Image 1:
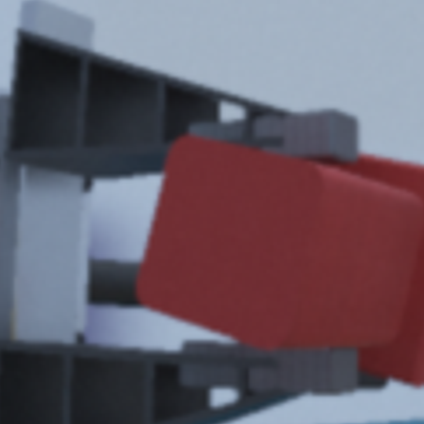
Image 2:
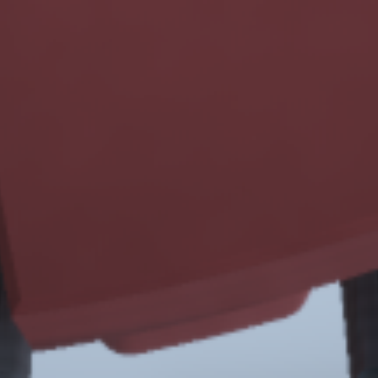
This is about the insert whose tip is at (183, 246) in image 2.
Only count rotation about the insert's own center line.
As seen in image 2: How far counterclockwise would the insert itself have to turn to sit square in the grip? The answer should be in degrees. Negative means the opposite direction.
-14.5

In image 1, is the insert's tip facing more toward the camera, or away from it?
toward

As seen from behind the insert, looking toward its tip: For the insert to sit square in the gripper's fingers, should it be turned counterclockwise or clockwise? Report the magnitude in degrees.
14.5 degrees clockwise
